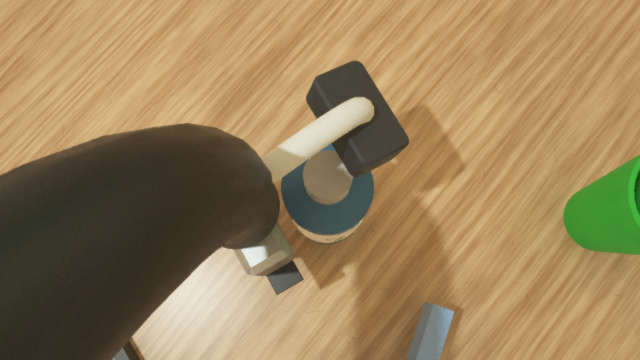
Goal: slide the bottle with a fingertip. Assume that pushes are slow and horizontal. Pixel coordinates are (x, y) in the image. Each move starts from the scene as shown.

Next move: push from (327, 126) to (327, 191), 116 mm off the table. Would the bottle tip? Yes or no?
Yes

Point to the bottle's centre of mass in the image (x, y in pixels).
(327, 196)

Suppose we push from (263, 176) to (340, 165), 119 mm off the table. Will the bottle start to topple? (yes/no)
yes
